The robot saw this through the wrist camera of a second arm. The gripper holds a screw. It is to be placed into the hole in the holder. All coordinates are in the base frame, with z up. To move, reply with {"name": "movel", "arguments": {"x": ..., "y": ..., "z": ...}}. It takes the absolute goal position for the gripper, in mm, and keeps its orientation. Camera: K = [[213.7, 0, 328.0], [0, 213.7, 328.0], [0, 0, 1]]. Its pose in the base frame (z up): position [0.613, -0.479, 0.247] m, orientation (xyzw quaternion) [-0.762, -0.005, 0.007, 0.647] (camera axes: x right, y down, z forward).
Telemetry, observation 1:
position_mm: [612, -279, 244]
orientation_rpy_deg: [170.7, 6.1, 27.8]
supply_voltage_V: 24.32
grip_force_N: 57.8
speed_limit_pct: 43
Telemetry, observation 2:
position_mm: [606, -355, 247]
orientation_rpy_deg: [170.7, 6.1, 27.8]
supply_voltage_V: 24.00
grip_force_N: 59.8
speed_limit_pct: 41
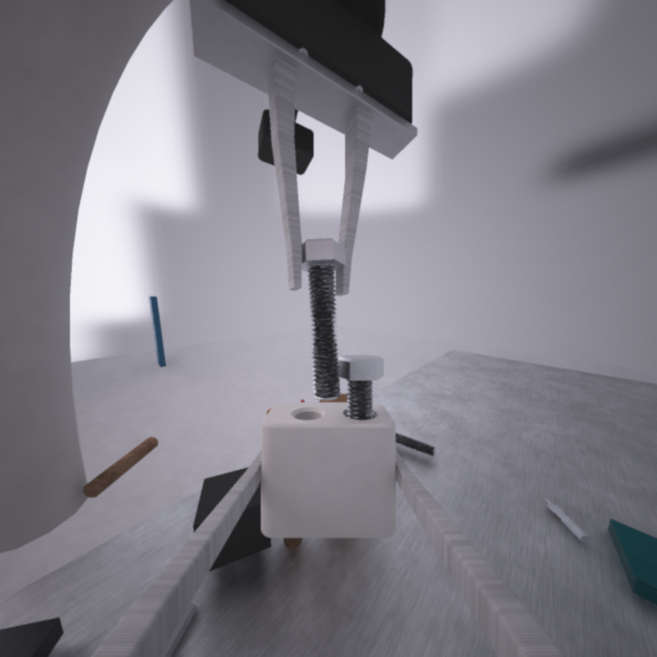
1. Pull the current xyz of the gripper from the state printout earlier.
[606, -355, 247]
